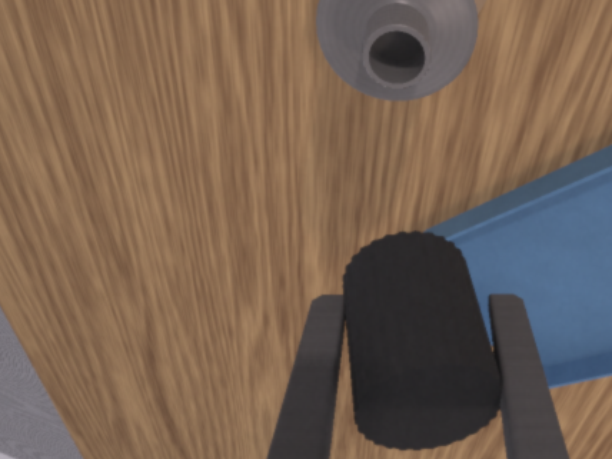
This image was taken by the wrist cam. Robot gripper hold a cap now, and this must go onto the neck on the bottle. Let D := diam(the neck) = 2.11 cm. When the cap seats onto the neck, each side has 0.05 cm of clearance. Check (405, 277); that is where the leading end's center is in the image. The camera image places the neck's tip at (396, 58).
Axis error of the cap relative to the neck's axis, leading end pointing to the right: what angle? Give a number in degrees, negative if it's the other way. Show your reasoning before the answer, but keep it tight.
Leading end at (405, 277)
30 mm back along its center line: (428, 400)
If it were straight, that would be at (405, 396)
The difference has a component of 23.4 px to the right
At about 5.7 px/mm, that's 23.4 / 5.7 = 4.1 mm
Its back end leans asin(4.1 / 30) = 8° that way, so its leading end points to the left
So: -8

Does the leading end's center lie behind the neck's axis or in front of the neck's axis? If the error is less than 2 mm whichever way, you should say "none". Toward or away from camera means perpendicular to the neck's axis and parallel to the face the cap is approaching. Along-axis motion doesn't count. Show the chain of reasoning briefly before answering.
Leading end at (405, 277), neck at (396, 58)
Gap along the axis ≈ 84.3 mm
Pushed straight on, it lands at (404, 93)
Its miss has a component of 35.3 px away from the viewer
Scale that way ≈ 2.95 px/mm
Offset = 35.3 / 2.95 = 12.0 mm
So: Behind

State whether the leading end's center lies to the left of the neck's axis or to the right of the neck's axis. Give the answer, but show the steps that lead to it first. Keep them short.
Leading end at (405, 277), neck at (396, 58)
Gap along the axis ≈ 84.3 mm
Pushed straight on, it lands at (404, 93)
Its miss has a component of 8.3 px to the right
Scale that way ≈ 3.21 px/mm
Offset = 8.3 / 3.21 = 2.6 mm
So: Right

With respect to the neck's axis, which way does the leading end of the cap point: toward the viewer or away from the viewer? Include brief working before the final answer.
If it were straight, the cap would be seen about 43° from end-on
It's seen about 47° from end-on
Its back end leans 47 - 43 = 4° away from the viewer, so its leading end points toward the viewer
So: Toward

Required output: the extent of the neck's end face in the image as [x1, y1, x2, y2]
[364, 26, 429, 87]

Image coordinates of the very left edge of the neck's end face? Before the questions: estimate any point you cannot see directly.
(363, 57)

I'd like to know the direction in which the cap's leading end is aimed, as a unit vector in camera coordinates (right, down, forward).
[-0.16, -0.64, 0.75]

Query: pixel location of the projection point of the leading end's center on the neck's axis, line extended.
(393, 233)

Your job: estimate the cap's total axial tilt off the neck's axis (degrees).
8
